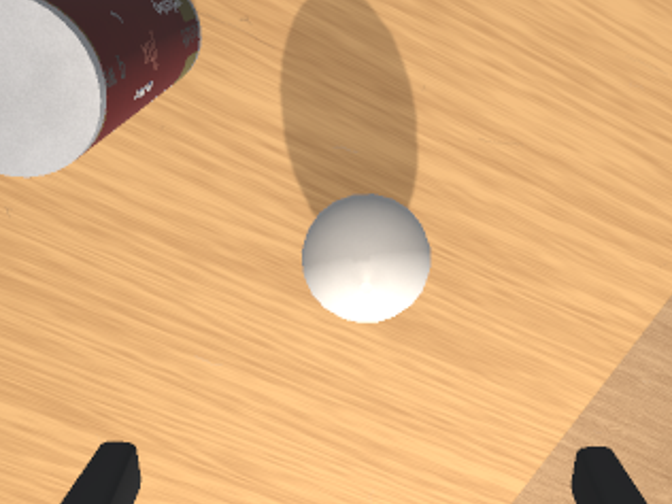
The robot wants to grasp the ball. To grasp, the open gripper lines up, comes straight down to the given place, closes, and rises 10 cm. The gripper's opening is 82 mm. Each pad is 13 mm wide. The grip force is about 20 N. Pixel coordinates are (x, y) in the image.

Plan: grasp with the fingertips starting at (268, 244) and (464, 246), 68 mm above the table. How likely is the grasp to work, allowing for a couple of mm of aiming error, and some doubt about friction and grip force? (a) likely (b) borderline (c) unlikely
c
